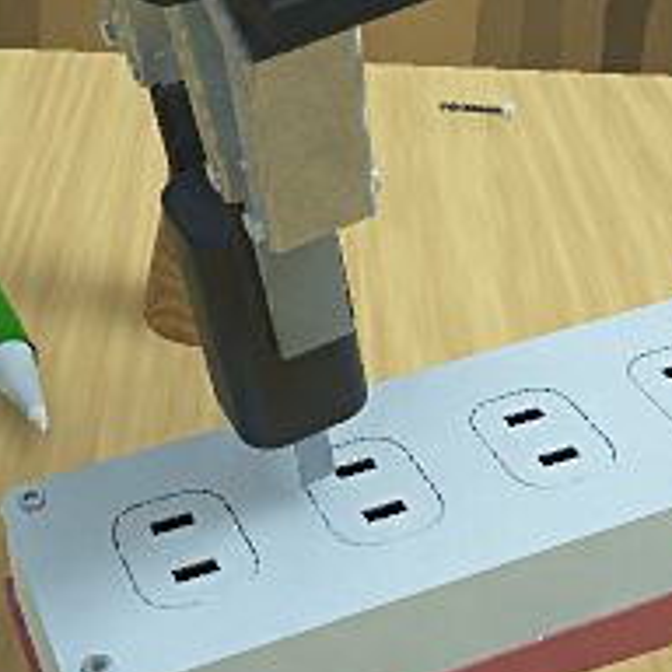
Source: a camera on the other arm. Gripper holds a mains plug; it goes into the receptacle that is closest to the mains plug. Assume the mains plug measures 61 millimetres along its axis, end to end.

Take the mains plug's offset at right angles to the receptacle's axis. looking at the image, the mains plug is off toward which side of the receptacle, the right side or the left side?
the left side
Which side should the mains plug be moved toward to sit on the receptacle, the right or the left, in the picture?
right
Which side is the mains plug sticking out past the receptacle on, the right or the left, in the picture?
left
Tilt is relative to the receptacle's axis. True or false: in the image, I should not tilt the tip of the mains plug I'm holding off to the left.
False
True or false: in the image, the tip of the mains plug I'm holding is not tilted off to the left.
True
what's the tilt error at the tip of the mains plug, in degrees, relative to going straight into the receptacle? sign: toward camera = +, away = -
-4°
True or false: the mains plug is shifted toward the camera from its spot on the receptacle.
False
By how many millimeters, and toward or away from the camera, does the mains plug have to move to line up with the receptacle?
4 mm toward the camera.
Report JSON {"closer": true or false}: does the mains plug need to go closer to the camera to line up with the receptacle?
{"closer": true}
